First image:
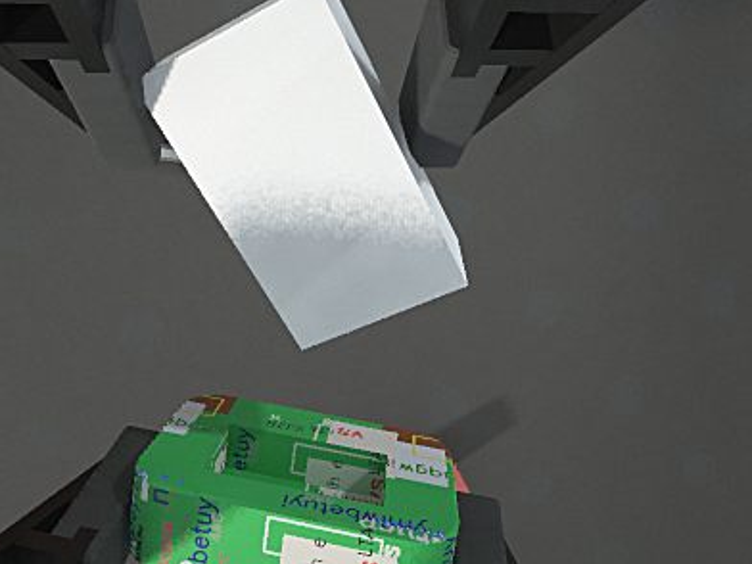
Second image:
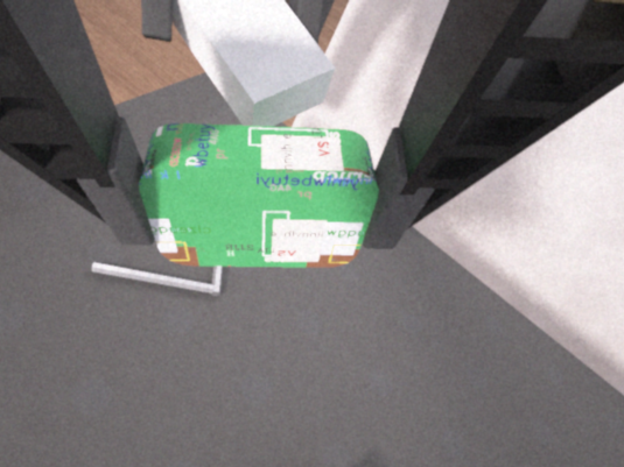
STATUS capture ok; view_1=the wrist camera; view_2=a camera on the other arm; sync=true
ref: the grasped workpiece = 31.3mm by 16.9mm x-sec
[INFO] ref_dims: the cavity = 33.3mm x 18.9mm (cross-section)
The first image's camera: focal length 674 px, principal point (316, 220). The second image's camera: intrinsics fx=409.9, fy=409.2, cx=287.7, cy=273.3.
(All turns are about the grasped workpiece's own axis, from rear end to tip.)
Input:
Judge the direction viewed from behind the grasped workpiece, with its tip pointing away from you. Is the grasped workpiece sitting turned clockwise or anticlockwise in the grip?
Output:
clockwise
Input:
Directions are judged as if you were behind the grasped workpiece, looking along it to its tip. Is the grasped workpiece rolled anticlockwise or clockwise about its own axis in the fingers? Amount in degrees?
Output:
9° clockwise
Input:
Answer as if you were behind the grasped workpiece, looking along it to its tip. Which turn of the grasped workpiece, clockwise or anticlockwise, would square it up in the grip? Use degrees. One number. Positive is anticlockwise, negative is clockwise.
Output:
+9
